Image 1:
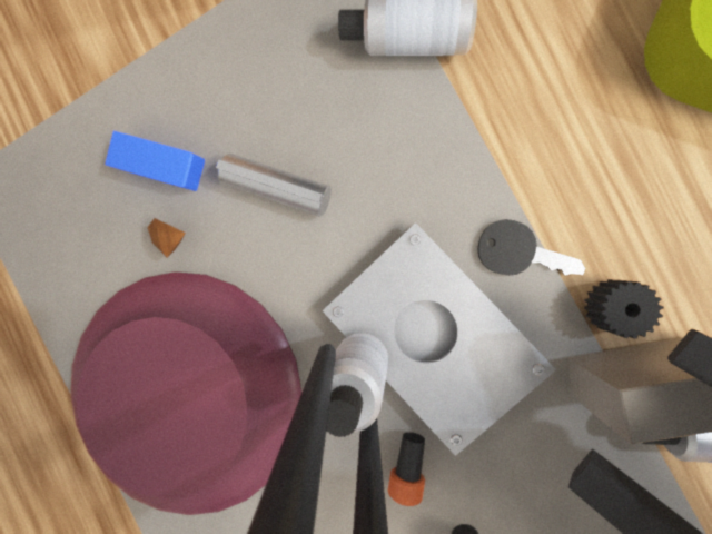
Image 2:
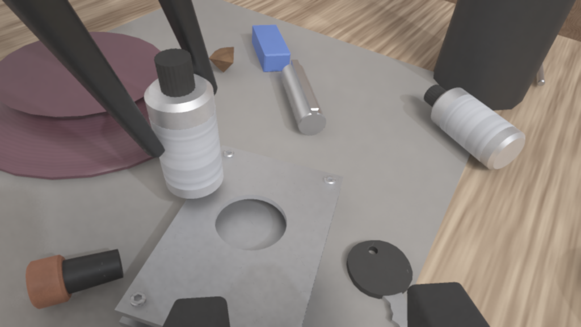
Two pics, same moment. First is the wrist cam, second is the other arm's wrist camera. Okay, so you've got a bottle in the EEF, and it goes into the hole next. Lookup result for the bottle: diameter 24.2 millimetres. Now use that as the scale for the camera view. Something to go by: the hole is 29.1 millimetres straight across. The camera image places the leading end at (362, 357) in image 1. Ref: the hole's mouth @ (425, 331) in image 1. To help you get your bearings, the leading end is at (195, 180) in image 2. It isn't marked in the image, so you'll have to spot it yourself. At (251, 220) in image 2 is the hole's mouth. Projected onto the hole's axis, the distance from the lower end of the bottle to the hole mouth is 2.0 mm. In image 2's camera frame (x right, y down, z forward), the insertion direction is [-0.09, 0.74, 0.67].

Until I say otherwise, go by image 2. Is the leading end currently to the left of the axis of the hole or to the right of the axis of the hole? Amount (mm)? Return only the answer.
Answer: Left, 22.5 mm

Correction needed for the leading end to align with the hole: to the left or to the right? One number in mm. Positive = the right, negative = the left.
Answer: +22.5

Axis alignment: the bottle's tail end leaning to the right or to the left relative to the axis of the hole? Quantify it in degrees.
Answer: Left, 4 degrees

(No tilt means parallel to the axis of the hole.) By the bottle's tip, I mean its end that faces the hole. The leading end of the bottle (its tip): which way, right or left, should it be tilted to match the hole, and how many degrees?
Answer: Left, 4°

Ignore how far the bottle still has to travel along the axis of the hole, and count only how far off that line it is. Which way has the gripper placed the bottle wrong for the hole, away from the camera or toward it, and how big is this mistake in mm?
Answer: Away from the camera, 22.0 mm.

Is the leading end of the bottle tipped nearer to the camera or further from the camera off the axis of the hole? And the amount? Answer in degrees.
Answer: Further, 1 degree

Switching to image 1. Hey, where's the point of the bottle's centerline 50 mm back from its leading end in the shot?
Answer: (344, 405)

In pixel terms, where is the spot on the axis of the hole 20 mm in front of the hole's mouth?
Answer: (428, 341)

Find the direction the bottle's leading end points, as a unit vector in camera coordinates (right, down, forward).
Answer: [0.13, -0.09, 0.99]

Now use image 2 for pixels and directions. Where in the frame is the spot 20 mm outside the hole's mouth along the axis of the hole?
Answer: (252, 186)

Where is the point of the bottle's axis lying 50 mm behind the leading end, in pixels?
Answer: (176, 81)

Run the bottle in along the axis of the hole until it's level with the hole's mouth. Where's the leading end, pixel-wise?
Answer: (195, 184)

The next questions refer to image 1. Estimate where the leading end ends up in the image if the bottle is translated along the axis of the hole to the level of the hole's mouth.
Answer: (363, 356)
